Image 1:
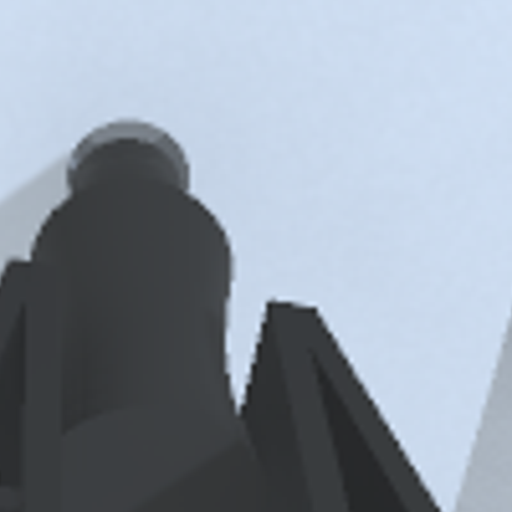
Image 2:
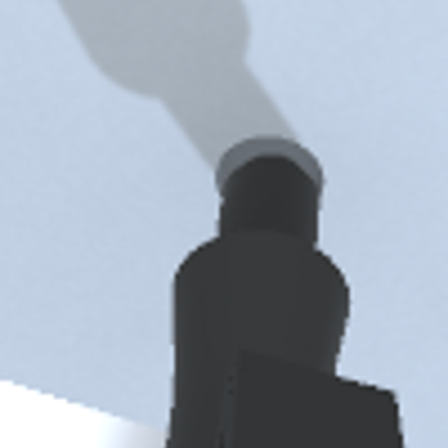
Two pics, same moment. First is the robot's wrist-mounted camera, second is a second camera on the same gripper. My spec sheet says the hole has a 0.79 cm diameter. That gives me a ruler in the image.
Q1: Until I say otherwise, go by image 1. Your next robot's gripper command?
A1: It's lined up and straight, so guide it straight in.
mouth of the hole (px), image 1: [128, 177]
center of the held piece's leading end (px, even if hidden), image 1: [125, 175]
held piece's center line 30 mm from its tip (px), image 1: [140, 409]
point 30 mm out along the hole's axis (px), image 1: [141, 408]
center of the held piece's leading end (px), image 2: [272, 180]
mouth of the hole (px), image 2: [269, 180]
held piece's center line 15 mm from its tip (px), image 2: [259, 312]
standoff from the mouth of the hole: 0.2 mm
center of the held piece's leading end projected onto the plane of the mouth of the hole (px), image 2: [272, 178]
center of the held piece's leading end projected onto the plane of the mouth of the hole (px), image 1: [125, 174]
